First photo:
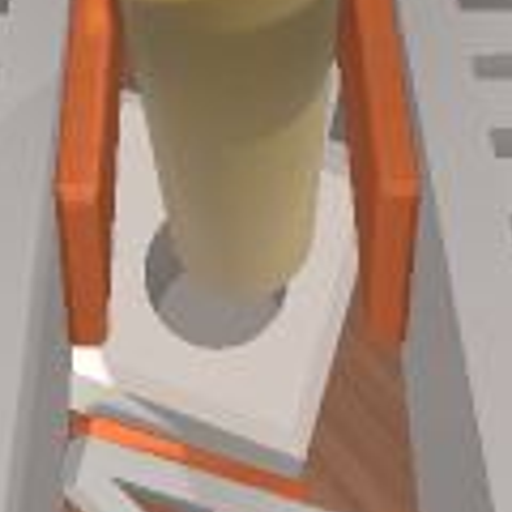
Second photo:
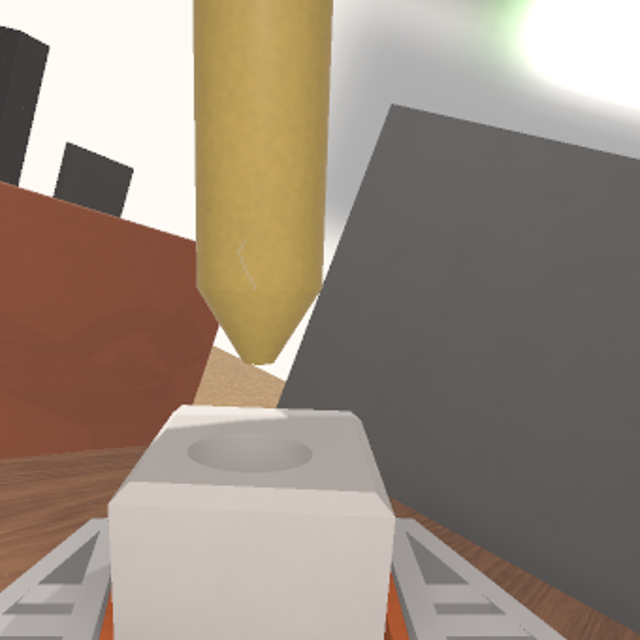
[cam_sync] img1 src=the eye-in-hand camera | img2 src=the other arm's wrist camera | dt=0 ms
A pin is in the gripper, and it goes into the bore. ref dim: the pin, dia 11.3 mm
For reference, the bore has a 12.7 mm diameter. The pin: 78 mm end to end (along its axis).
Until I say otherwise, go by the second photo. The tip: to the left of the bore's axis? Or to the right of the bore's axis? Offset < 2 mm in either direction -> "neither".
neither
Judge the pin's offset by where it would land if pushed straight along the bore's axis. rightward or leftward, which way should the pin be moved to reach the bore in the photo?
leftward
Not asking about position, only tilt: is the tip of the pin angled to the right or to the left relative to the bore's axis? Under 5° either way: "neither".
neither
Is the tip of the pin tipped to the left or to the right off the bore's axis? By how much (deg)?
right, 1°
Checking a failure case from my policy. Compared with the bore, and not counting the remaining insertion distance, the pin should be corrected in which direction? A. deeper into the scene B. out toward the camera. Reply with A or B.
A
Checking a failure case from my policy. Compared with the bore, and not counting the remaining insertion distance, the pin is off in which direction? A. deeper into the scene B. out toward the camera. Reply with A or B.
B
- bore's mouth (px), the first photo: (216, 271)
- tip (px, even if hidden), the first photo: (243, 244)
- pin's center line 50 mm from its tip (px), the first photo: (231, 21)
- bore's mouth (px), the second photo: (249, 451)
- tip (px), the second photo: (258, 362)
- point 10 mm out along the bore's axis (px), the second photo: (252, 352)
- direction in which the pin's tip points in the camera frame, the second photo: [-0.01, 0.96, 0.28]
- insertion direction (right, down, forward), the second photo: [-0.02, 0.95, 0.30]
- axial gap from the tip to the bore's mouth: 9.4 mm
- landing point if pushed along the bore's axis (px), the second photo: (256, 458)
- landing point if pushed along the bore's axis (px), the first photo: (241, 271)
